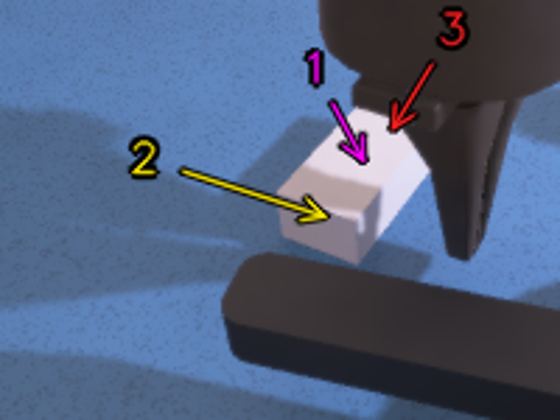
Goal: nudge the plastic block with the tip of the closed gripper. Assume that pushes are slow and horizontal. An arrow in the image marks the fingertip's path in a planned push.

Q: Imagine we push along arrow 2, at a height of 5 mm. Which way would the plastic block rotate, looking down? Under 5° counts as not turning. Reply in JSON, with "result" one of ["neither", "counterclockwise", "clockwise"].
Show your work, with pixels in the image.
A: The push goes from (182, 171) to (324, 216).
In the image, it goes mostly right.
The center of mass is at (367, 169). Projected to the push's height, it's at (367, 179).
The push's line passes below the center of mass.
Pushing right, below the center of mass, turns it counterclockwise.
Answer: {"result": "counterclockwise"}
